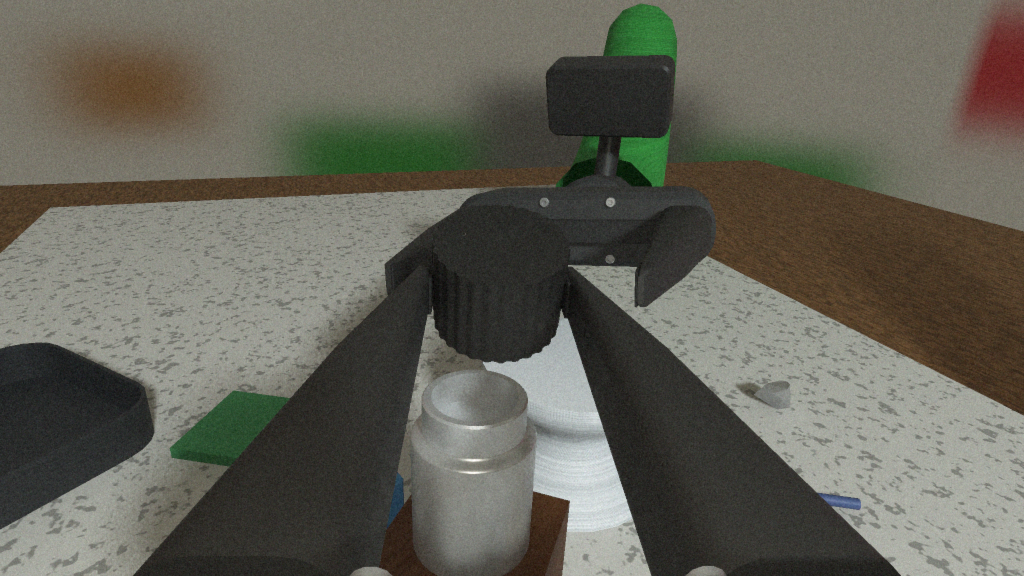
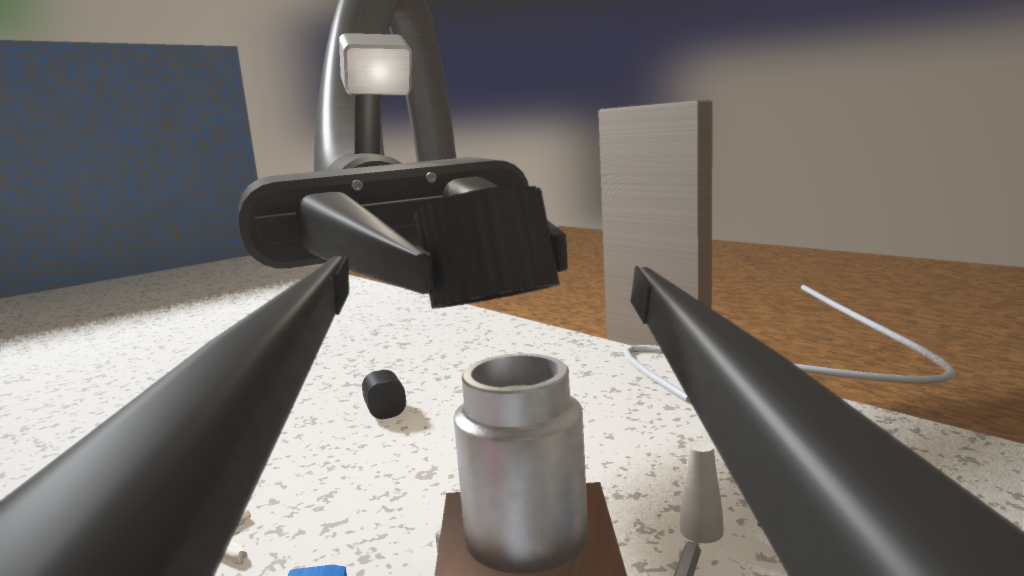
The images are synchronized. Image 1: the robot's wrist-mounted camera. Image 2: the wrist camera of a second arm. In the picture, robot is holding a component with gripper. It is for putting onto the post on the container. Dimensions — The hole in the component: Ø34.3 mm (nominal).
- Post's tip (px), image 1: [475, 395]
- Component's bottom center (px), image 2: [495, 296]
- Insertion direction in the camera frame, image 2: [0.07, 0.97, 0.23]
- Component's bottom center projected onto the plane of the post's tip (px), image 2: [502, 378]

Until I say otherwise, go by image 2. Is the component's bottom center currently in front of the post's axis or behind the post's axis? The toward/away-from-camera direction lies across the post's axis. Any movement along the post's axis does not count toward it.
In front
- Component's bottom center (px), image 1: [496, 317]

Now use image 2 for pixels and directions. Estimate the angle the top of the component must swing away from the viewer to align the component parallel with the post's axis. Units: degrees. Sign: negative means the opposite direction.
-16

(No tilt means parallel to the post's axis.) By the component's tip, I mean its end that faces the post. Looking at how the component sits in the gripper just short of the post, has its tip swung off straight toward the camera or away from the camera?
Its tip has swung 16° toward the camera.
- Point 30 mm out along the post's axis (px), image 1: [477, 309]
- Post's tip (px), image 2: [514, 370]
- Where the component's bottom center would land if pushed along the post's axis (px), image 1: [493, 388]
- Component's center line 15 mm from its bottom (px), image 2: [486, 246]
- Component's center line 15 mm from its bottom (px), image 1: [499, 279]
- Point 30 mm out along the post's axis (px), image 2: [508, 277]

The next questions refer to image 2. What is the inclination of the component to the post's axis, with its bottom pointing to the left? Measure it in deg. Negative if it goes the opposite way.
-7

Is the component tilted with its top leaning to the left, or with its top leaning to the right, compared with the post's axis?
Left

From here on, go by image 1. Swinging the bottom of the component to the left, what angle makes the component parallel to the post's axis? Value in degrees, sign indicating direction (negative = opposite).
-1
